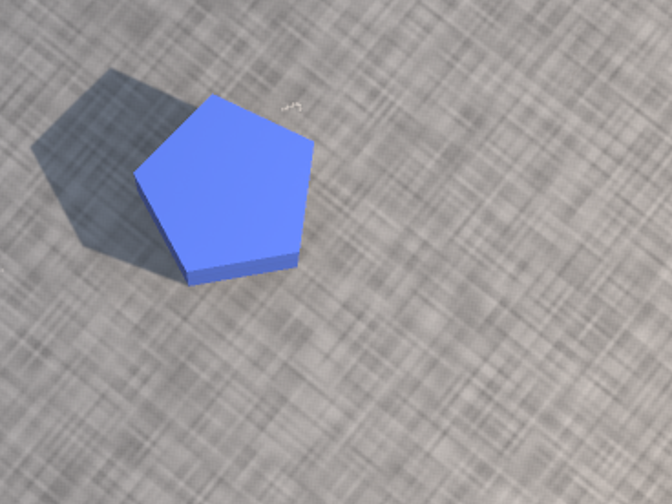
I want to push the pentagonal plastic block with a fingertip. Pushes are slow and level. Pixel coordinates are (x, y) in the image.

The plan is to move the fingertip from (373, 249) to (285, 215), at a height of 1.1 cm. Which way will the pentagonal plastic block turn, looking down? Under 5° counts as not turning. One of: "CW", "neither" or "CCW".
neither
